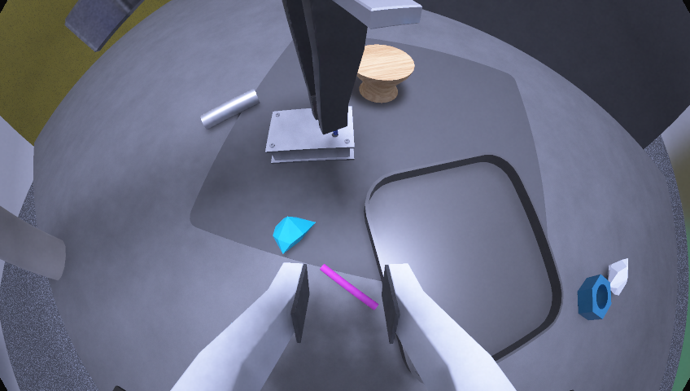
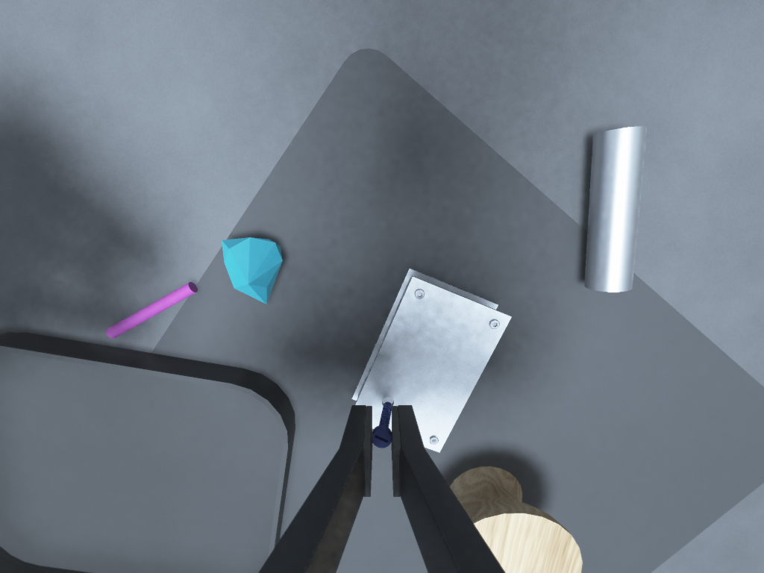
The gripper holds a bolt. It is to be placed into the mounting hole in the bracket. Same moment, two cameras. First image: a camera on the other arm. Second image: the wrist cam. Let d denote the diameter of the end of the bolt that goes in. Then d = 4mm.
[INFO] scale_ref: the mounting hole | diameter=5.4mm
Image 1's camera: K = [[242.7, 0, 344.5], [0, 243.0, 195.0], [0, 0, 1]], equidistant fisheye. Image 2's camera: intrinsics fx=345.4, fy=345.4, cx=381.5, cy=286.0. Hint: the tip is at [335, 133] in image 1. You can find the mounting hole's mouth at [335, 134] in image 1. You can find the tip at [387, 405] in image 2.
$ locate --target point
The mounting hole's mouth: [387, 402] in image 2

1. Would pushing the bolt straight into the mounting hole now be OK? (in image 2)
Not yet. Swing the bolt's tail end 6° to the right and 8° away from the viewer, pivoting on its tip. Move the bolt 0.8 mm toward the viewer. Then slide it straight in.
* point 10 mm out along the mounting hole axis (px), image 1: [334, 126]
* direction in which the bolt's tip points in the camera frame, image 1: [0.11, 0.27, 0.96]
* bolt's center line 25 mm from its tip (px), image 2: [382, 435]
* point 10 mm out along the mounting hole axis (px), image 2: [388, 416]
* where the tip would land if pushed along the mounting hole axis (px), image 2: [387, 404]
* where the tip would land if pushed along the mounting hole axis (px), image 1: [336, 134]
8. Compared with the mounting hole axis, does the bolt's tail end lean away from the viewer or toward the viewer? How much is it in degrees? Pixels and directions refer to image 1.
Can't tell exactly from this view: probably between 31° toward and 1° away. I'd look again from closer, or from another side.
